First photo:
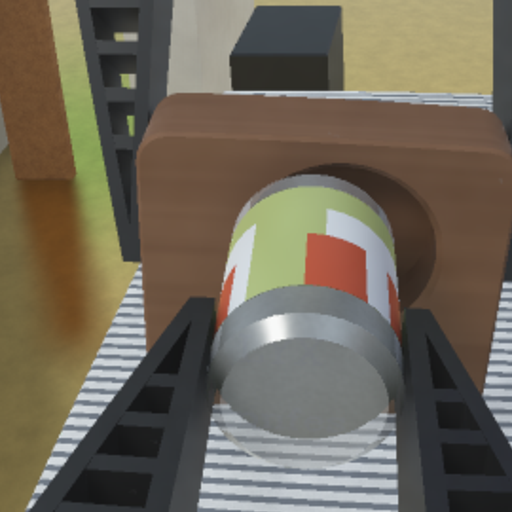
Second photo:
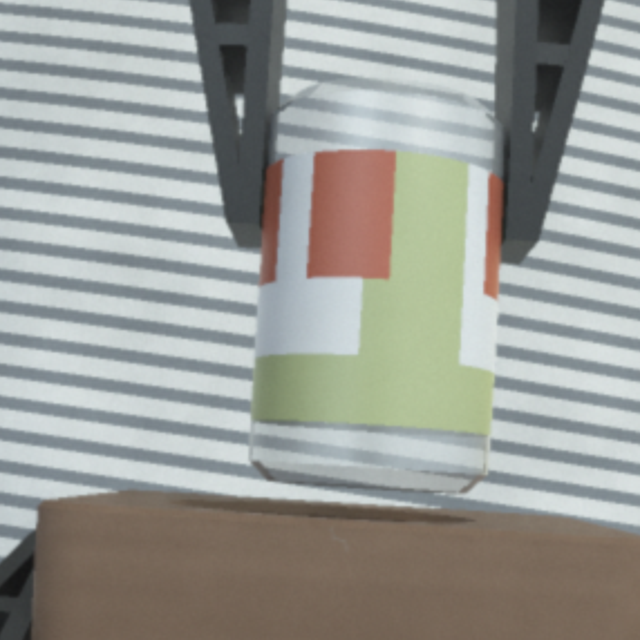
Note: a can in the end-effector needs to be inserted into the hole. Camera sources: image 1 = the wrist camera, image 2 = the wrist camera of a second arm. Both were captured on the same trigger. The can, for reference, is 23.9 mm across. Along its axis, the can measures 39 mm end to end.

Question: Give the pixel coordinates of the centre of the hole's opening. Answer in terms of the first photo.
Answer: (340, 256)
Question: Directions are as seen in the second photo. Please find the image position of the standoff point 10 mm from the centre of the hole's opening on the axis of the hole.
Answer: (327, 413)
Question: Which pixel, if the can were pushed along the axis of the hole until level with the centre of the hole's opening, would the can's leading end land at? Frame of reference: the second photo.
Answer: (364, 514)
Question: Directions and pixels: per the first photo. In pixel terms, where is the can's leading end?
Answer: (312, 240)
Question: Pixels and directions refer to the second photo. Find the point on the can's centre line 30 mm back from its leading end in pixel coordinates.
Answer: (383, 191)
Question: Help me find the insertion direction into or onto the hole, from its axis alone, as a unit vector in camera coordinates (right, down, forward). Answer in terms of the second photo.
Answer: [-0.06, 1.00, 0.03]
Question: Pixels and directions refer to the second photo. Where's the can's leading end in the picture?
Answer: (366, 487)
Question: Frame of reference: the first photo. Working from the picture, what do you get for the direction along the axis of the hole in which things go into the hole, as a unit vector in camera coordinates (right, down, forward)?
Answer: [0.07, -0.57, 0.82]
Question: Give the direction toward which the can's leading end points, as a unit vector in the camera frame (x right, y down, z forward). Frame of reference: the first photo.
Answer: [0.07, -0.57, 0.82]
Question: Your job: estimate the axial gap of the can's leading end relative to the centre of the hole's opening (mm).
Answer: 2.8 mm
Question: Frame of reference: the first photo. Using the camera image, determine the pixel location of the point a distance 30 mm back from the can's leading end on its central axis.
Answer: (306, 360)
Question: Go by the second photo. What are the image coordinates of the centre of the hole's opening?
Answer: (321, 510)
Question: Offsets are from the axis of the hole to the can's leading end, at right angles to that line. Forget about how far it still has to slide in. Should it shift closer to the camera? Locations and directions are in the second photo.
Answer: No
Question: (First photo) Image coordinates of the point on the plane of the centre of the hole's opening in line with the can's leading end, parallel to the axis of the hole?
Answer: (313, 230)
